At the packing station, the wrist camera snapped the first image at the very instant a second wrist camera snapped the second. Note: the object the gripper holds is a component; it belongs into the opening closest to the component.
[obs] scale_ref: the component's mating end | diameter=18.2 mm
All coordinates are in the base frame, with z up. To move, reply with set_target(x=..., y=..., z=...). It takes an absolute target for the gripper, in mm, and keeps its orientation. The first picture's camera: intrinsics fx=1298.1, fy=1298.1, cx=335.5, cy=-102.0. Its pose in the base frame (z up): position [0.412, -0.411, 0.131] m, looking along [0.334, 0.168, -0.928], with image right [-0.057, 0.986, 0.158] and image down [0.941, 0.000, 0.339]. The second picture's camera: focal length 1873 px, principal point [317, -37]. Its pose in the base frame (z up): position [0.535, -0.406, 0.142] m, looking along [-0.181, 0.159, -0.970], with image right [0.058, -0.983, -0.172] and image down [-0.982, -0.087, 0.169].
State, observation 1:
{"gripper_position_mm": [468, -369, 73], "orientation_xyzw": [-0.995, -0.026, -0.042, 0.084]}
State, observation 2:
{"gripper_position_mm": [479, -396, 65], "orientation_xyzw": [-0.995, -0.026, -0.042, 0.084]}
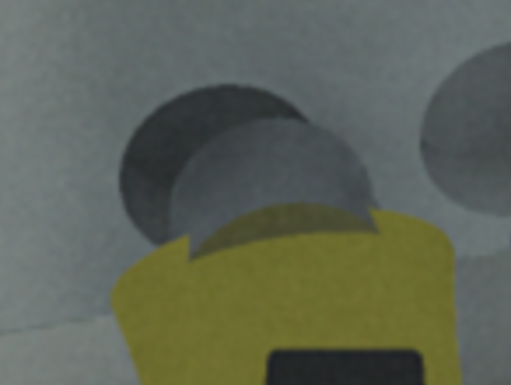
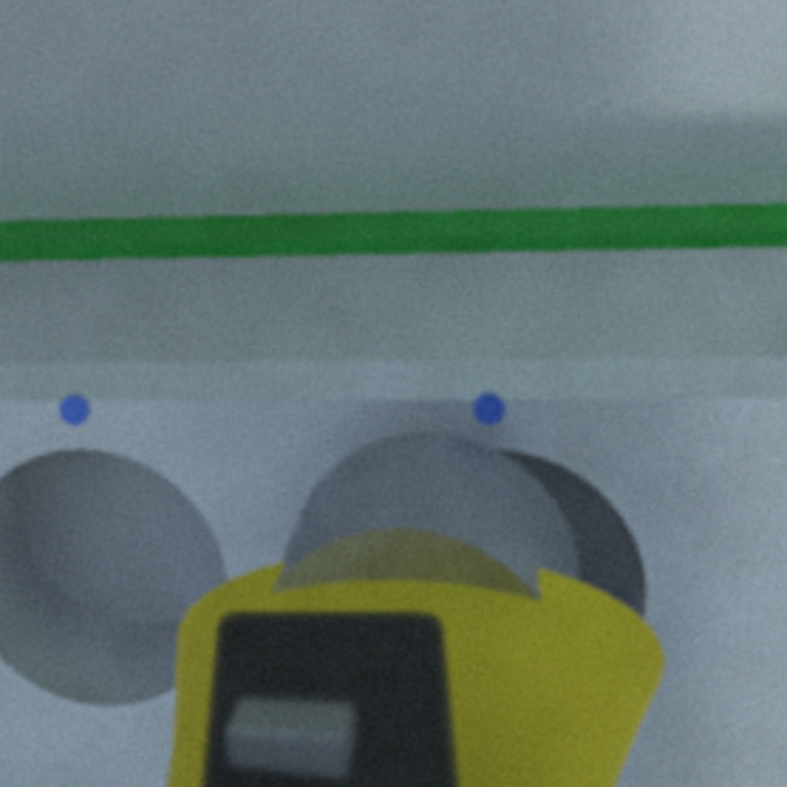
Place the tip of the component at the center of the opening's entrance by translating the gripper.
set_target(x=477, y=-400, z=63)

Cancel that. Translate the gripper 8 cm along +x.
set_target(x=559, y=-396, z=65)

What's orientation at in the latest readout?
[-0.995, -0.026, -0.042, 0.084]
